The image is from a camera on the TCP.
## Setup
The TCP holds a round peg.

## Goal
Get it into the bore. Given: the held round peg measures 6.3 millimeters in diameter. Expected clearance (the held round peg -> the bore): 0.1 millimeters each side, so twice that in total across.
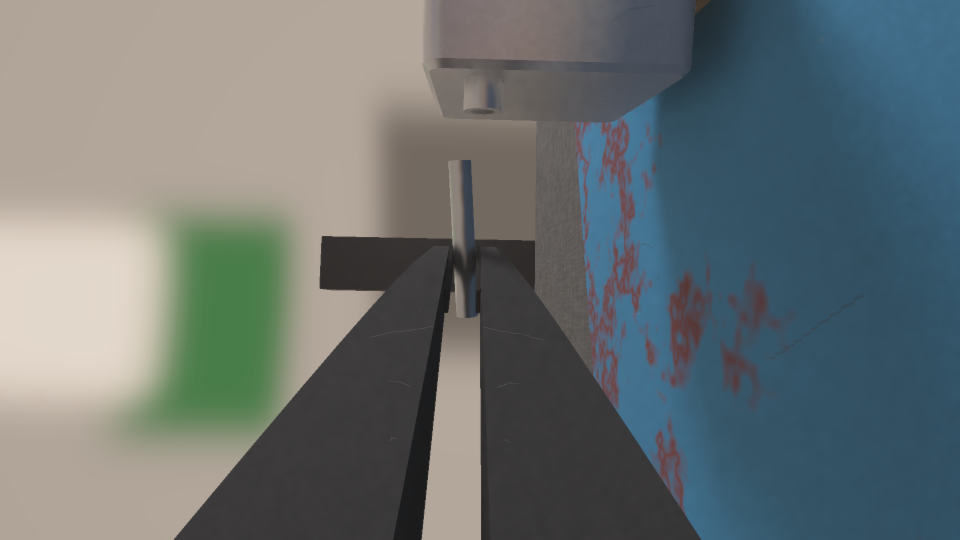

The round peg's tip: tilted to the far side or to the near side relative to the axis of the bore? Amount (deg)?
1.6 deg to the near side
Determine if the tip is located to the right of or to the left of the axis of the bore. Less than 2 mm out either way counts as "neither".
left
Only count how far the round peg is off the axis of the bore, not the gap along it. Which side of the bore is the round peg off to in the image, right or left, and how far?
Left, 6.2 mm
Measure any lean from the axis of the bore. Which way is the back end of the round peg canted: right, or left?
It's canted right.
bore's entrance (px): [483, 111]
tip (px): [459, 160]
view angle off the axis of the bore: 78.8 deg
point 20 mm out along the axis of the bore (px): [481, 186]
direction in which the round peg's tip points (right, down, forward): [-0.04, -0.99, -0.15]
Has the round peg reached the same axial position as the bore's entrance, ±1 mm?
no
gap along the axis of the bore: 13.2 mm
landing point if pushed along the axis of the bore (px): [460, 111]
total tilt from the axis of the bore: 4.1 deg
